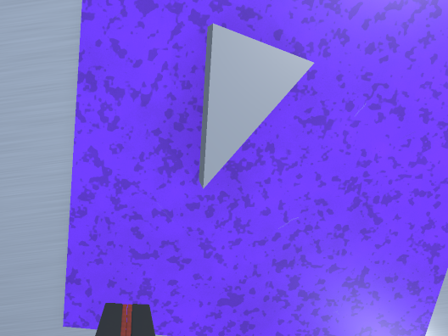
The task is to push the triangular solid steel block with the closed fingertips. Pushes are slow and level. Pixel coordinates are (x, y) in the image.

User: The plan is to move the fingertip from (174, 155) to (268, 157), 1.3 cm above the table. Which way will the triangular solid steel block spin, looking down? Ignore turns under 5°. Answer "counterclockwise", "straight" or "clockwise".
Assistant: counterclockwise
